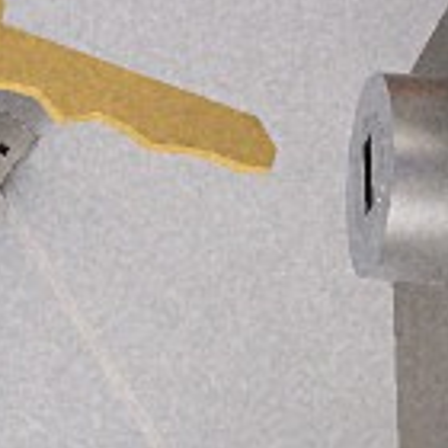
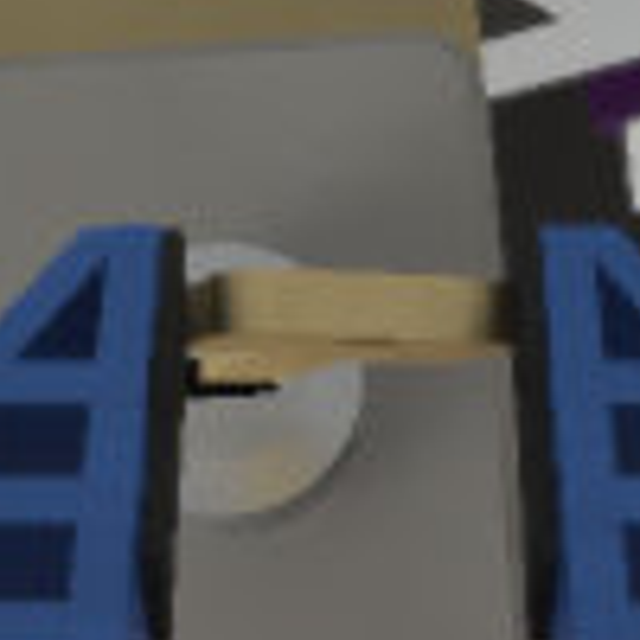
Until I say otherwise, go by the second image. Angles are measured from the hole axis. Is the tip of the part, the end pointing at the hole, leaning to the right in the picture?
No

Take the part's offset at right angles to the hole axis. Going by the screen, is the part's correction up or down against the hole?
The correction is up on the screen.

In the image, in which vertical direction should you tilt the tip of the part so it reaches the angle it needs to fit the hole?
Down

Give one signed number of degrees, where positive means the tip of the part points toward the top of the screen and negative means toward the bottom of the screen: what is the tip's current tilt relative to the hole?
9.0

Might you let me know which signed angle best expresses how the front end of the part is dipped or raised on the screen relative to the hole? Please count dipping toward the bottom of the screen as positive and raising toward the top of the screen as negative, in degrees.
-9.0°
